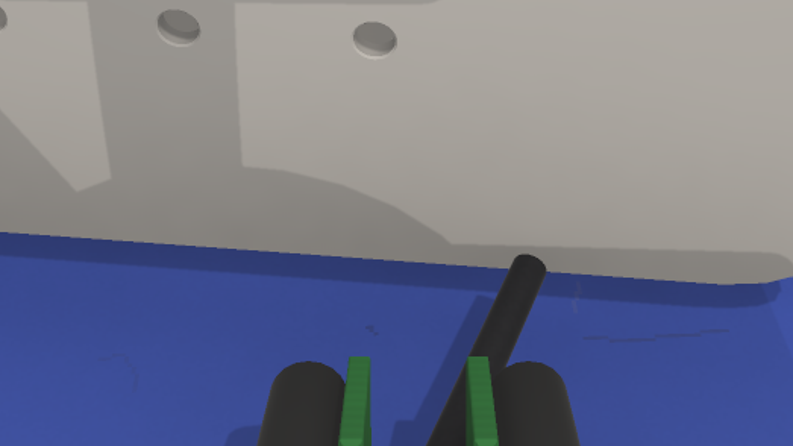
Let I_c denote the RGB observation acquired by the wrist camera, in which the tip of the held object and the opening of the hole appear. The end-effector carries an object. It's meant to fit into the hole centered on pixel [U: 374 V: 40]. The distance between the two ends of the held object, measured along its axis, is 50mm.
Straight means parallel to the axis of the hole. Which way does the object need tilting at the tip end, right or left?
Left
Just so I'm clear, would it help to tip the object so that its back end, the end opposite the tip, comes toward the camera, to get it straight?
No
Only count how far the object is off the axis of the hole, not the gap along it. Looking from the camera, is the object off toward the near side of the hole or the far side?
Far side
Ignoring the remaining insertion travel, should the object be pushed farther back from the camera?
No.
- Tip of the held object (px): (529, 267)
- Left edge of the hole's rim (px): (353, 39)
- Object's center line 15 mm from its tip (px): (491, 351)
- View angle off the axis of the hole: 37 deg
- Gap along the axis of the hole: 2.7 mm
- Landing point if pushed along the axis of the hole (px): (529, 252)
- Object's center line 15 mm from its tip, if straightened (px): (528, 361)
